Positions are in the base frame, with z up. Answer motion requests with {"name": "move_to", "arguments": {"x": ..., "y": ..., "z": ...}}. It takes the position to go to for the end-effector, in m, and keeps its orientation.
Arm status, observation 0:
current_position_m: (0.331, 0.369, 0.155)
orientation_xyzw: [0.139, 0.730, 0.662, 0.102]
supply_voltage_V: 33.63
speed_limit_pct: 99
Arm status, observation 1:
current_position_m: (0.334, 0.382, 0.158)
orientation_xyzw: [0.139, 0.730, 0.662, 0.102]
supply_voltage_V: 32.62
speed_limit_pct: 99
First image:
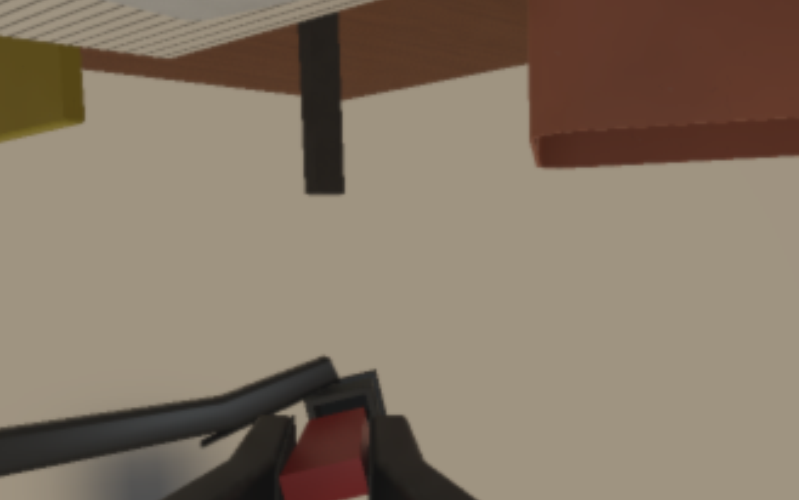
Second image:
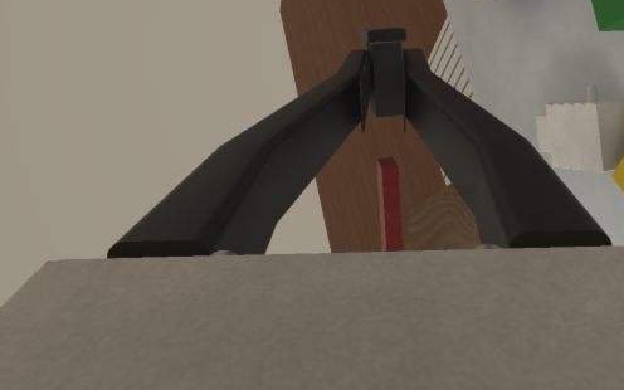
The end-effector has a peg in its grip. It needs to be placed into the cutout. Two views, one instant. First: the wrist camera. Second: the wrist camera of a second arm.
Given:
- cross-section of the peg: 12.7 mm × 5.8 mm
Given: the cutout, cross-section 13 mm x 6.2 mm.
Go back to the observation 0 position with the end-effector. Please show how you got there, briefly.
Now at (0.334, 0.382, 0.158)
Move by (-0.003, -0.013, -0.003)
x: 0.334 - 0.003 = 0.331
y: 0.382 - 0.013 = 0.369
z: 0.158 - 0.003 = 0.155
=> {"name": "move_to", "arguments": {"x": 0.331, "y": 0.369, "z": 0.155}}

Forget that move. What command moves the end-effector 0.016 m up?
{"name": "move_to", "arguments": {"x": 0.334, "y": 0.382, "z": 0.174}}
